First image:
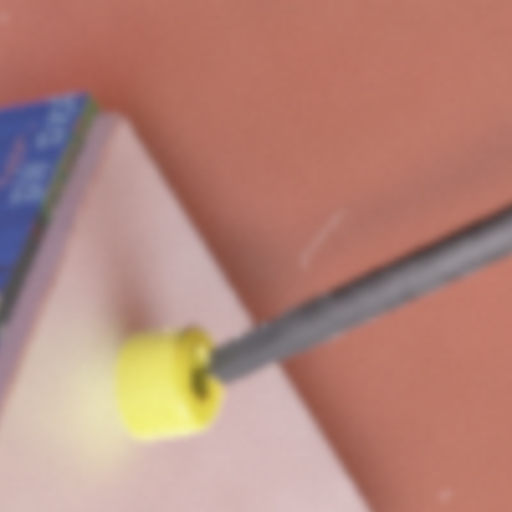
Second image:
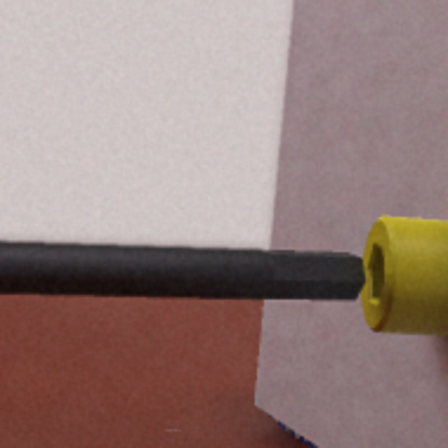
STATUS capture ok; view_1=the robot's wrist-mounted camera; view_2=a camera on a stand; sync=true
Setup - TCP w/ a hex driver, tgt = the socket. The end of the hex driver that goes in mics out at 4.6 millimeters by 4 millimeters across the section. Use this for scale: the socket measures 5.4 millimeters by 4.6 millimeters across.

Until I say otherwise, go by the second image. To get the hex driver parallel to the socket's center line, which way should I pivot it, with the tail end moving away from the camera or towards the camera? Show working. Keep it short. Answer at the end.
If it were straight, the hex driver would be seen about 74° from end-on
It's seen about 55° from end-on
Its tail end leans 74 - 55 = 19° towards the camera, so its leading end points away from the camera
Answer: Away
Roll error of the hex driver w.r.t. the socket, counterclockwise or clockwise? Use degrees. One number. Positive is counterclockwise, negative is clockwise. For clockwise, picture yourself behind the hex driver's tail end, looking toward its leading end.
-4
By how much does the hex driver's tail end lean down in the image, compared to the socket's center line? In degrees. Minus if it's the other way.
2
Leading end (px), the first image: (219, 366)
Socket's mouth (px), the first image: (200, 375)
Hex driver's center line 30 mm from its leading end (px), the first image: (452, 257)
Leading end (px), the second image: (354, 276)
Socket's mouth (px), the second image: (375, 273)
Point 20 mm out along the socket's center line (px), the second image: (158, 258)
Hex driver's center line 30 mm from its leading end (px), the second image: (63, 268)
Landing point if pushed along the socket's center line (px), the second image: (376, 278)
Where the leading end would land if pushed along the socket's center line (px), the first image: (199, 369)
